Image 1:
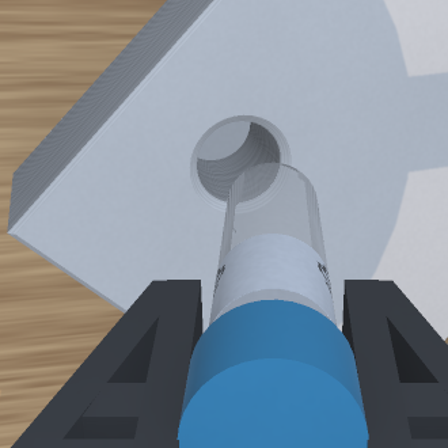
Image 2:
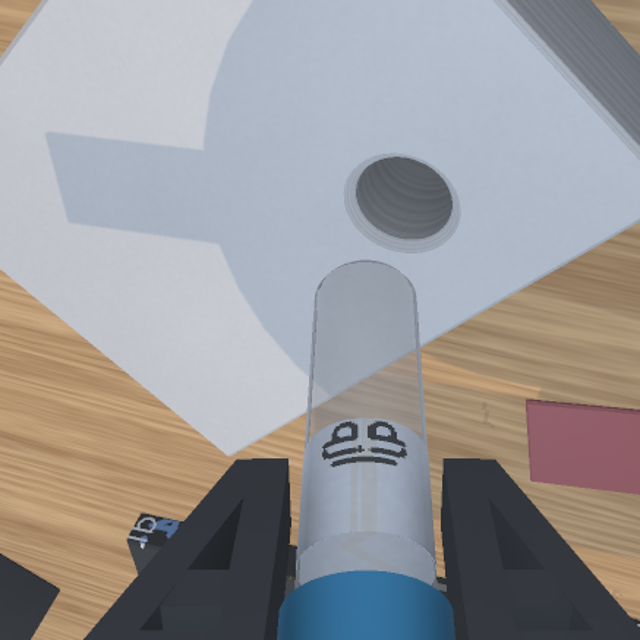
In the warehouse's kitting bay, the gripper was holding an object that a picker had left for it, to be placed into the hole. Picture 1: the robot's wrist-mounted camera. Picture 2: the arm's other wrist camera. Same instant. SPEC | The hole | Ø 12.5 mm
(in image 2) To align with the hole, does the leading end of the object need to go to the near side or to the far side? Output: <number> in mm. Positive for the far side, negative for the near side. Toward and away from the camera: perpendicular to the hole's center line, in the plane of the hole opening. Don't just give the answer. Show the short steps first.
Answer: Image 2: tip at [365, 295], hole at [401, 205]
Image 1: tip at [272, 202], hole at [241, 165]
Let g be the gap along the axis, d the offset away from image 2's camera, and s the offset to the right in image 2
s ≈ 0.2 mm
In image 2 it looks 10.7 mm out along the axis: 0.6 g + 0.8 d = 10.7
In image 1 it looks 6.0 mm out along the axis: 0.41 g - 0.61 d - 0.68 s = 6.0
Solving: g = 16.5 mm, d = 1.0 mm
So: -1.0
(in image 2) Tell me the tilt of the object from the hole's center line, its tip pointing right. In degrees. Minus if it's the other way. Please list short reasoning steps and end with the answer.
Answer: Tip at [365, 295]
30 mm back along its center line: [366, 539]
If it were straight, that would be at [270, 523]
The difference has a component of 94.5 px right
At about 12.07 px/mm, that's 94.5 / 12.07 = 7.8 mm
Its tail end leans asin(7.8 / 30) = 15° that way, so its tip points left
So: -15
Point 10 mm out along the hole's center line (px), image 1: [258, 191]
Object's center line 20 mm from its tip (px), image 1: [272, 278]
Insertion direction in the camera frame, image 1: [-0.27, -0.20, 0.94]
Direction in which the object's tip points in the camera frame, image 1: [0.00, -0.18, 0.98]
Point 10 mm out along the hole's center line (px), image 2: [381, 252]
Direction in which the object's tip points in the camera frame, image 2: [0.00, -0.59, 0.81]
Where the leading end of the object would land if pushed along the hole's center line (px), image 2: [400, 211]
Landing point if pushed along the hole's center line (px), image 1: [241, 158]
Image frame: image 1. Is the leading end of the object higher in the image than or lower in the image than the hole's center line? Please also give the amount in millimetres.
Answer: 1.0 mm higher
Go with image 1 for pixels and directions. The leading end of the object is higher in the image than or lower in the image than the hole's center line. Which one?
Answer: Higher
